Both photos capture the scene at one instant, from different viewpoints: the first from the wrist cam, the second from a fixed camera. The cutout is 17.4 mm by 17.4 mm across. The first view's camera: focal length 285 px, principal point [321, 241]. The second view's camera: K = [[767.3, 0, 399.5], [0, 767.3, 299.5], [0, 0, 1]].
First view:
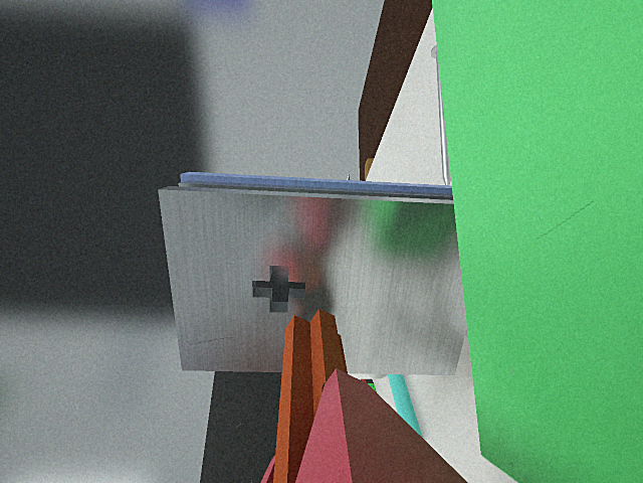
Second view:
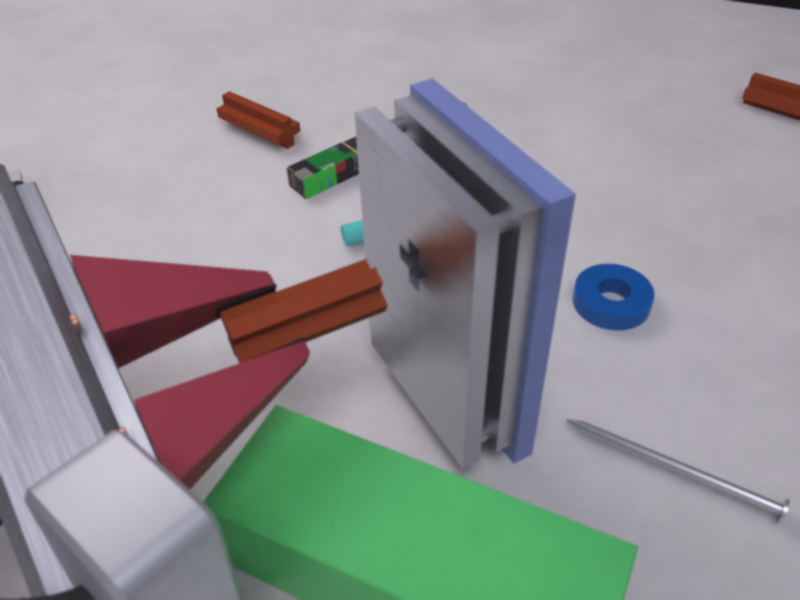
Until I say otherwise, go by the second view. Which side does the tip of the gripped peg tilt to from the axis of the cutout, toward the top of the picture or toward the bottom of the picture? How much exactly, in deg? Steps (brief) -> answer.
Tip at [375, 285]
30 mm back along its center line: [286, 318]
If it were straight, that would be at [288, 319]
The difference has a component of 1.4 px toward the top of the picture
At about 3.29 px/mm, that's 1.4 / 3.29 = 0.4 mm
Its back end leans asin(0.4 / 30) = 1° that way, so its tip points toward the bottom of the picture
Answer: 1° down
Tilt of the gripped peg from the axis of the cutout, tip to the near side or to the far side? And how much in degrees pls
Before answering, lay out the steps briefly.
If it were straight, the gripped peg would be seen about 72° from end-on
It's seen about 75° from end-on
Its back end leans 75 - 72 = 3° to the far side, so its tip points to the near side
Answer: 3° to the near side
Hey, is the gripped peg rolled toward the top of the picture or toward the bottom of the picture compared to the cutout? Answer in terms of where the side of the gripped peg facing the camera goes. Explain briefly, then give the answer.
Across its tip, its midline runs from [364, 262] to [386, 308]
Matched to the cutout, that would run from [364, 269] to [387, 301]
So it's rolled about 27° toward the bottom of the picture
Answer: down
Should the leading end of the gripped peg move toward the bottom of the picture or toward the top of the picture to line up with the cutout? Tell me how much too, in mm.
1.1 mm up
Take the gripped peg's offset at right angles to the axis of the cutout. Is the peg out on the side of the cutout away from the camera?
Yes
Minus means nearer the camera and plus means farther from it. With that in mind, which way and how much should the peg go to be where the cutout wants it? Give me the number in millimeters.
-15.5 mm
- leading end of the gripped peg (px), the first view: [313, 331]
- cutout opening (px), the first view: [278, 289]
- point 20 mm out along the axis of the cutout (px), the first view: [270, 326]
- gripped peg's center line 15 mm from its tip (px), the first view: [315, 369]
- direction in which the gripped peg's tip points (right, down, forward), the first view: [-0.06, -0.38, 0.92]
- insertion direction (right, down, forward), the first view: [-0.03, -0.33, 0.94]
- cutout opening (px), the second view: [413, 266]
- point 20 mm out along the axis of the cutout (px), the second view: [354, 289]
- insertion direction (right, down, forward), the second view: [0.87, -0.36, 0.34]
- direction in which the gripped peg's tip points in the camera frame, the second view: [0.89, -0.35, 0.28]
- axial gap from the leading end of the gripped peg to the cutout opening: 8.2 mm
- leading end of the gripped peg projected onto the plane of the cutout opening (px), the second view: [398, 276]
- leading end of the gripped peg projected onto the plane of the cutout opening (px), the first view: [313, 316]
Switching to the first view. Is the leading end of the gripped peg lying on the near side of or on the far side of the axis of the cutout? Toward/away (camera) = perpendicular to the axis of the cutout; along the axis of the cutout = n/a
far side
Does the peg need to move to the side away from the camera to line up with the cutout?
No
